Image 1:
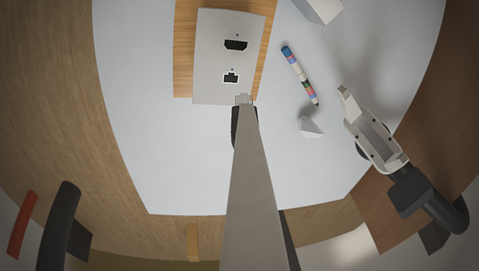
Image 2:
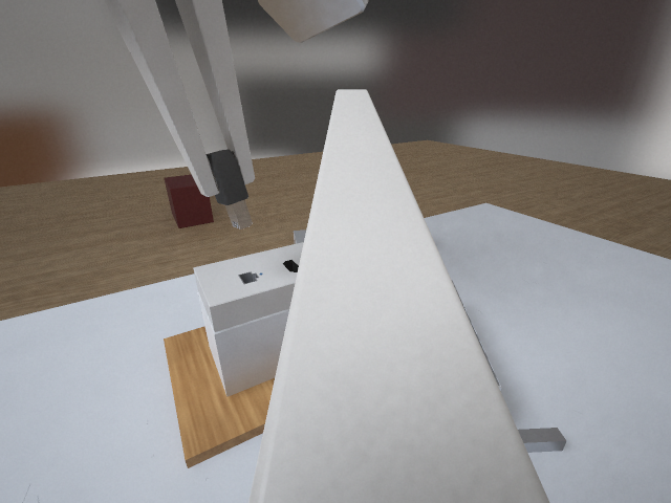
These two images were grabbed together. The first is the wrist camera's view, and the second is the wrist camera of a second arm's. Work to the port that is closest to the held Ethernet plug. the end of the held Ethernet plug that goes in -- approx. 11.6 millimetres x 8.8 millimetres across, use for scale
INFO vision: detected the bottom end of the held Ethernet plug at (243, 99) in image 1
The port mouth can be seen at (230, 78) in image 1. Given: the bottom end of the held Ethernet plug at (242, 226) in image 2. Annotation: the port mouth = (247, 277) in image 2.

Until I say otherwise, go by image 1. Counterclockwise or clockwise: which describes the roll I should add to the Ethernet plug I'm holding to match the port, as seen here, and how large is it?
Clockwise, 10°.

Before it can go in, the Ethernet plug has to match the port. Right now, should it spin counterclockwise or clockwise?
clockwise

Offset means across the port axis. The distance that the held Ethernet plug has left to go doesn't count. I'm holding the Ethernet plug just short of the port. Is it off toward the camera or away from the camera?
It's off away from the camera.

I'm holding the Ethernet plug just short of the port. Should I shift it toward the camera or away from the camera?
I should shift it toward the camera.

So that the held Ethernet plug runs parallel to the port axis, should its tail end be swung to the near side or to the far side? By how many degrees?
5 deg to the near side

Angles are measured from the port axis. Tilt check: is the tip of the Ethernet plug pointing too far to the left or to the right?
right

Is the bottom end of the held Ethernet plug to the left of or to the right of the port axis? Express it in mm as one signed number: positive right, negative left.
5
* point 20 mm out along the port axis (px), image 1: (233, 88)
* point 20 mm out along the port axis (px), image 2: (243, 248)
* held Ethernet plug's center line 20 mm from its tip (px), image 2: (230, 191)
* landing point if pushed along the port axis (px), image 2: (249, 281)
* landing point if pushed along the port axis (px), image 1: (236, 79)
